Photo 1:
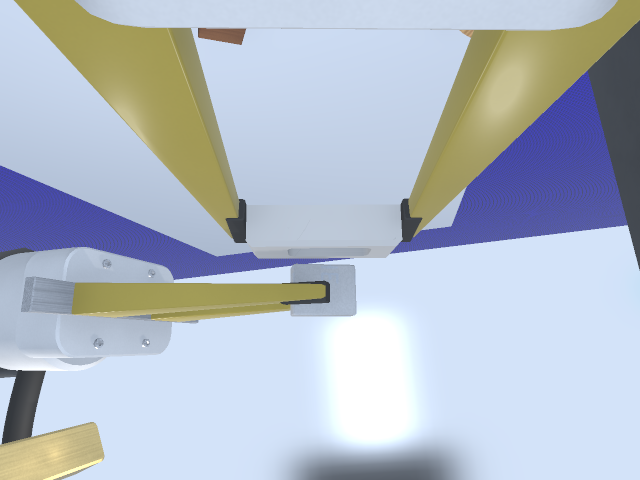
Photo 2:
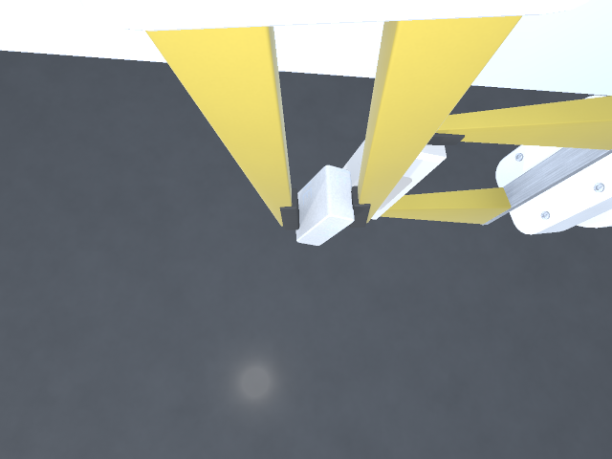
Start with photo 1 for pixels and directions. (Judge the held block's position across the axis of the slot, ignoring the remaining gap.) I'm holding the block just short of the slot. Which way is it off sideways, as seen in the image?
Left.

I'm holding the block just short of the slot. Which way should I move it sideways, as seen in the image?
Right.

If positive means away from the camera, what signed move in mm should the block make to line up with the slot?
-29.6 mm

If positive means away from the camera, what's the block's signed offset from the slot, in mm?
+29.6 mm
